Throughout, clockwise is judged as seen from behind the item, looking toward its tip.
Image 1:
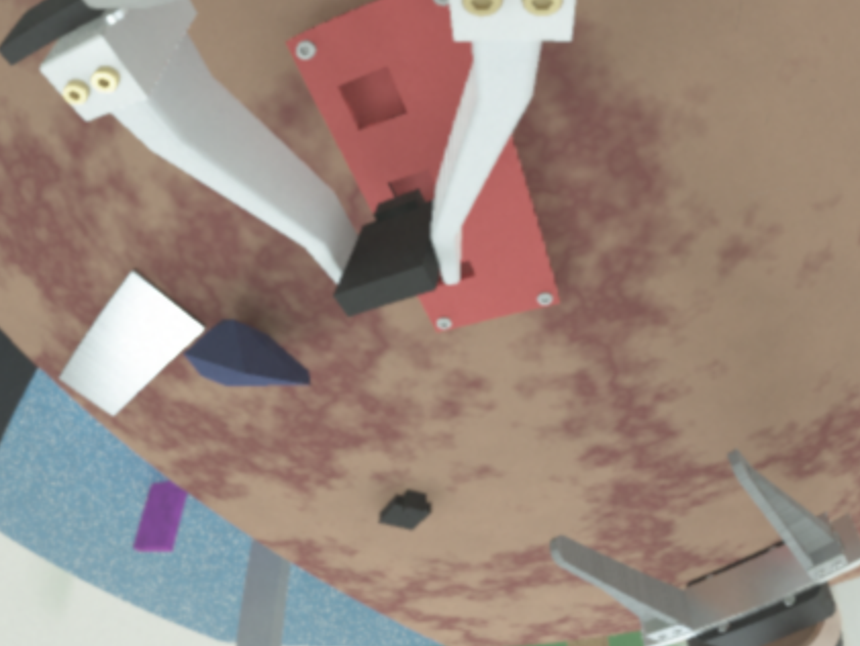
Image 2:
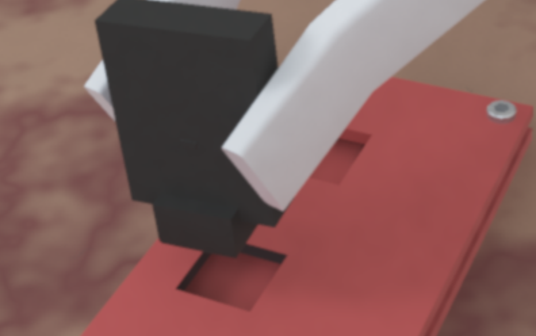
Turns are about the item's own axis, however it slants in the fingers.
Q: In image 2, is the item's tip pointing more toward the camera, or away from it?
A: away

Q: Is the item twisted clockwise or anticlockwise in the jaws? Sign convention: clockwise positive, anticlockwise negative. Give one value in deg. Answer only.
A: -18

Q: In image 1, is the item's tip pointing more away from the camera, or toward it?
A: away
